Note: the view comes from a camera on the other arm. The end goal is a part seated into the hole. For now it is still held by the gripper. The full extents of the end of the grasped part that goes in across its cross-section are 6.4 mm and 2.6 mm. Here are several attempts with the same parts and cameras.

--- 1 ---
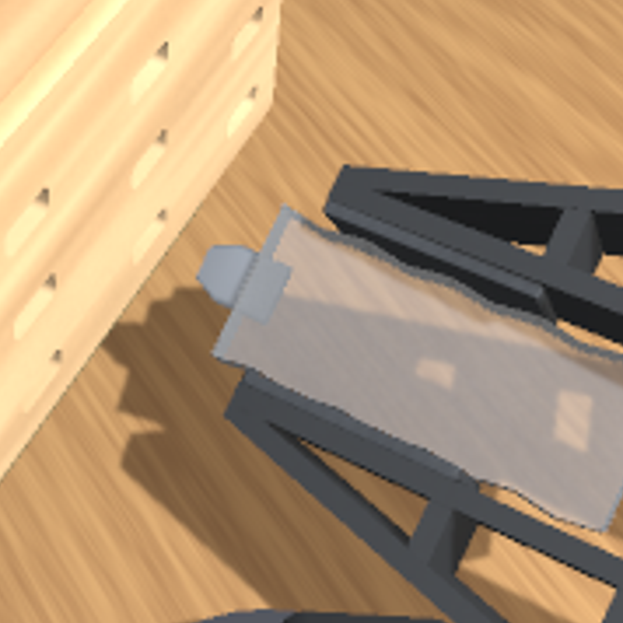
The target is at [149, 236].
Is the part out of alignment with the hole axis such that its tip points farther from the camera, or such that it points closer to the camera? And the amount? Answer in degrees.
4° closer
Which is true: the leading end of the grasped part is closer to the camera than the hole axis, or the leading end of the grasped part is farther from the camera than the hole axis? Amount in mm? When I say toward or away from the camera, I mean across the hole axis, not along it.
1.1 mm farther
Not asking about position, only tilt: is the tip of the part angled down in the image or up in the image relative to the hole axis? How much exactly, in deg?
2° up
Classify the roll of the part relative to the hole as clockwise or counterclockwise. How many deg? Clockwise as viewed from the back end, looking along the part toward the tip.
32° counterclockwise
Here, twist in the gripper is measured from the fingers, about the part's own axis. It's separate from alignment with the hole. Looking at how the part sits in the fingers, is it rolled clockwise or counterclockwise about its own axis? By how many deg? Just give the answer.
0°

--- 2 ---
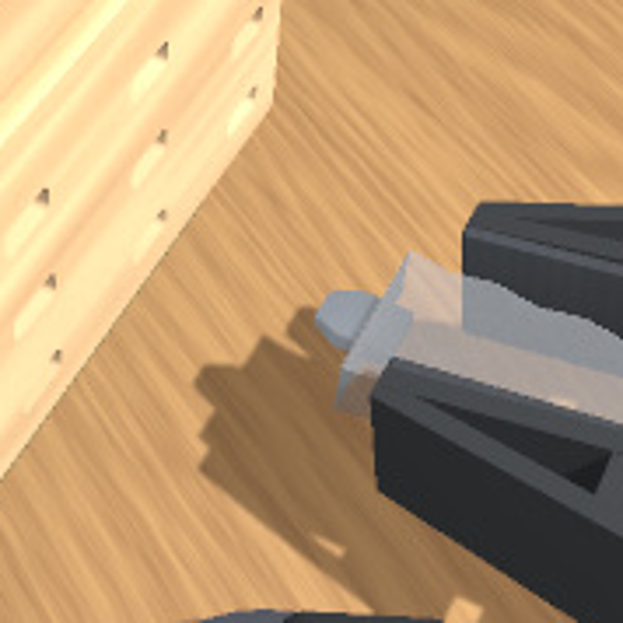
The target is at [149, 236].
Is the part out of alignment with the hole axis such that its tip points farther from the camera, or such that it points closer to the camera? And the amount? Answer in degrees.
0°
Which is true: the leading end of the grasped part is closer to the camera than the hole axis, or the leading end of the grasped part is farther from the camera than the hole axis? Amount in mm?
0.0 mm
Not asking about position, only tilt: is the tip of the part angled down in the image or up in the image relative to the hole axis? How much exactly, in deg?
0°
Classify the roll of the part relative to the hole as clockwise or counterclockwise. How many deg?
0°
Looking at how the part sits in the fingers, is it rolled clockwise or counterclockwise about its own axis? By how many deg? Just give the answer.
0°

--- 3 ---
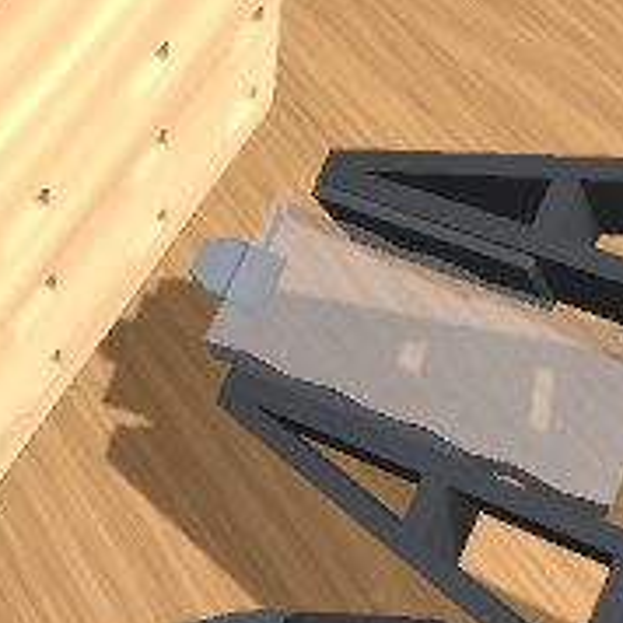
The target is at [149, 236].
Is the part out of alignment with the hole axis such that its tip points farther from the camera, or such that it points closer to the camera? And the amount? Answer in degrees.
0°
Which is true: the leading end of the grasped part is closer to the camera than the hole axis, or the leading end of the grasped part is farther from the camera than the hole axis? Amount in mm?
0.2 mm farther
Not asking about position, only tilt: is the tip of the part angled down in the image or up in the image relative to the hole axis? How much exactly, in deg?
0°
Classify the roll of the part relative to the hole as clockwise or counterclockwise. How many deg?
23° counterclockwise
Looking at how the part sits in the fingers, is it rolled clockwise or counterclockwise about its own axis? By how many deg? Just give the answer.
6° clockwise

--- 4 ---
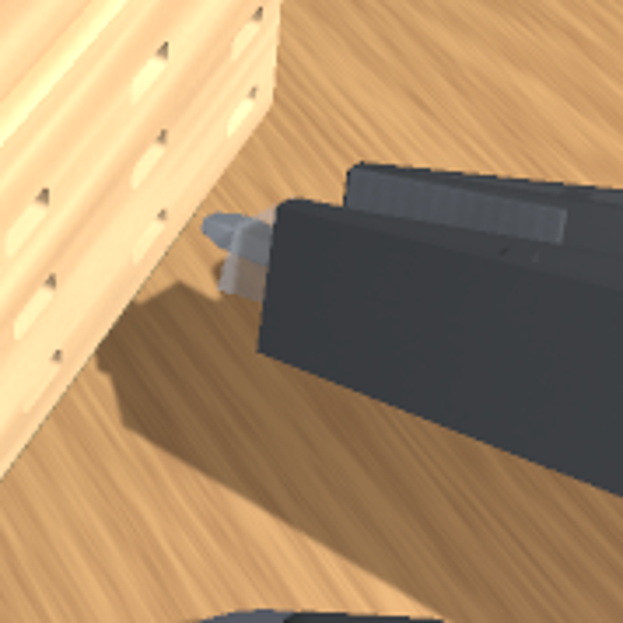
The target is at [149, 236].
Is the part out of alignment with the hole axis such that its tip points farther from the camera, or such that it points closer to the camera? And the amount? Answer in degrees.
0°
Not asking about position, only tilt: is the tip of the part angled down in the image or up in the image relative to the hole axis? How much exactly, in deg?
0°
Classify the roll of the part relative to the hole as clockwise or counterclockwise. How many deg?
33° clockwise
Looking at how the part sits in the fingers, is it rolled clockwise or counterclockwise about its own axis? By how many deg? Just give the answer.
1° clockwise

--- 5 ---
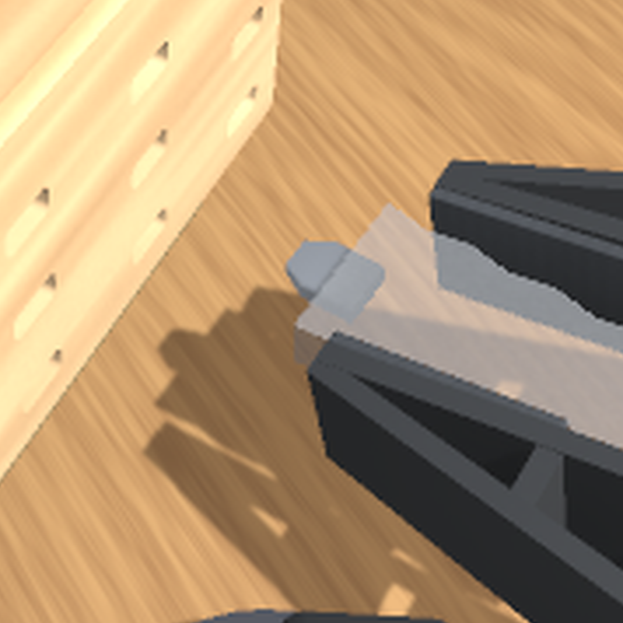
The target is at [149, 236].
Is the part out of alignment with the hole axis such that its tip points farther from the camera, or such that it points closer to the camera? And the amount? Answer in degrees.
5° farther
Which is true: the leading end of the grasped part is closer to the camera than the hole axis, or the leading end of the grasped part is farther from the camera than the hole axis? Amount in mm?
1.2 mm closer
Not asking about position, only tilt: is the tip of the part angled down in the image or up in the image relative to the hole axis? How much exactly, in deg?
6° up
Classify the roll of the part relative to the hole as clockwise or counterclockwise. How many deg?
9° counterclockwise
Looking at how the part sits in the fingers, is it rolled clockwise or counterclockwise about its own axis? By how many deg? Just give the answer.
2° counterclockwise

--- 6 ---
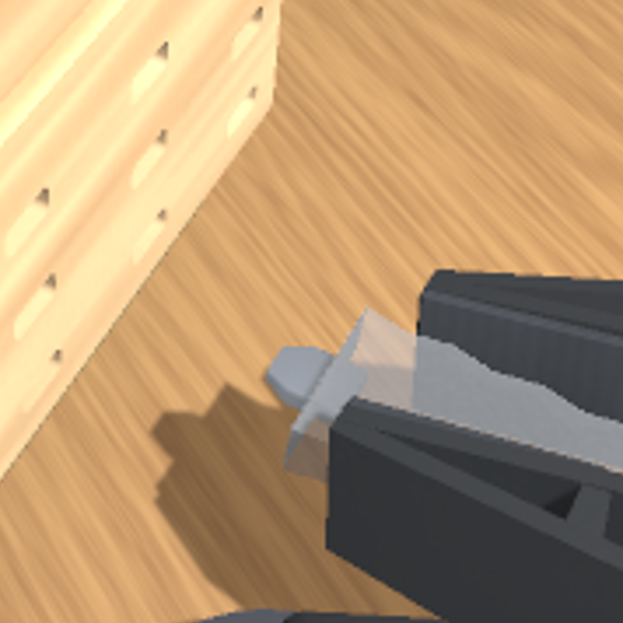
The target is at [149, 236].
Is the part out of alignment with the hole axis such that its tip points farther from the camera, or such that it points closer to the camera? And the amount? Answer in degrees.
2° closer
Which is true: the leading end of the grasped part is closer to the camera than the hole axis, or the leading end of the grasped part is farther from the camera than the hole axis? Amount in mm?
4.7 mm closer
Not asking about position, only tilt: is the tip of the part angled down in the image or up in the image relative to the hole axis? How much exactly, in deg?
2° up
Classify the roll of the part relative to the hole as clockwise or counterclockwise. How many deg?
1° clockwise
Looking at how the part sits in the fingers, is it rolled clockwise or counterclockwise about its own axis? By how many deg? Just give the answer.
12° counterclockwise

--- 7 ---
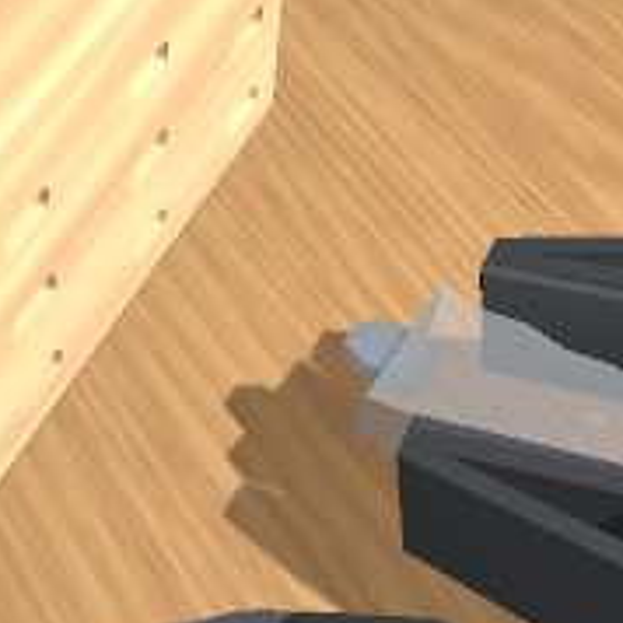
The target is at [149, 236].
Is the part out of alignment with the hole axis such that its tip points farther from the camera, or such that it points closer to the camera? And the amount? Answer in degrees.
1° farther
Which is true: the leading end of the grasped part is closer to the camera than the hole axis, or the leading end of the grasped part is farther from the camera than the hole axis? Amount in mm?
1.3 mm farther
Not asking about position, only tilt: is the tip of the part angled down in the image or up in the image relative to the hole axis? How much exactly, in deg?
4° up
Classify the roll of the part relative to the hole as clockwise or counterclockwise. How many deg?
2° clockwise
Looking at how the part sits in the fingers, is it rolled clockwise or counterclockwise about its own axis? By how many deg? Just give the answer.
0°
